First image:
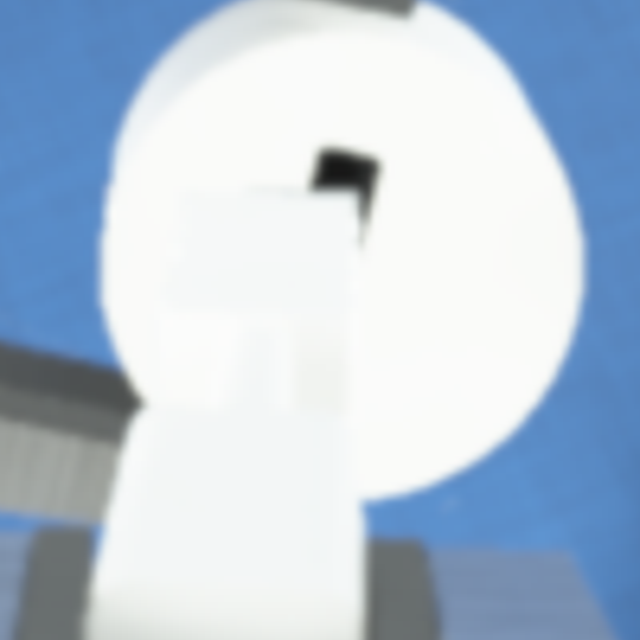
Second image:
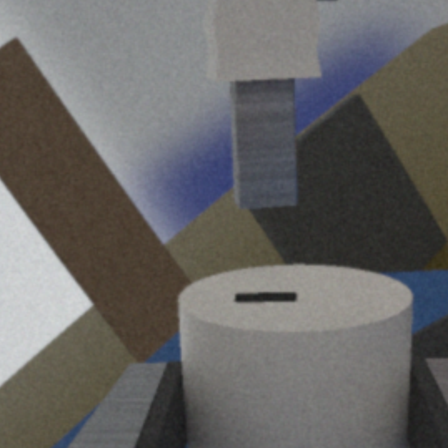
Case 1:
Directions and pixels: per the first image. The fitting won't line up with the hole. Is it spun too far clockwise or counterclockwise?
It's spun 12° too far counterclockwise.
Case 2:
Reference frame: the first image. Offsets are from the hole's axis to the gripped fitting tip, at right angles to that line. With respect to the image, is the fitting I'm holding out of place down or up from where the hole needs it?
up
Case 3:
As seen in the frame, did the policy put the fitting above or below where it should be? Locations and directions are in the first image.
Above
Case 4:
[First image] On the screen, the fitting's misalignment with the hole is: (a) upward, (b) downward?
(a) upward
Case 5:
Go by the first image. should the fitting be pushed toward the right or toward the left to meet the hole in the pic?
toward the right
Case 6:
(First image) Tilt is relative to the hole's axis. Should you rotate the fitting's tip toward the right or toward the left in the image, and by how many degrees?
Toward the left, 2°
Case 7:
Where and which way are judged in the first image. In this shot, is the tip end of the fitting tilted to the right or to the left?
It's tilted to the right.
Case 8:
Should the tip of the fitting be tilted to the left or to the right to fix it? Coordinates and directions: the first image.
The tip should be tilted to the left.
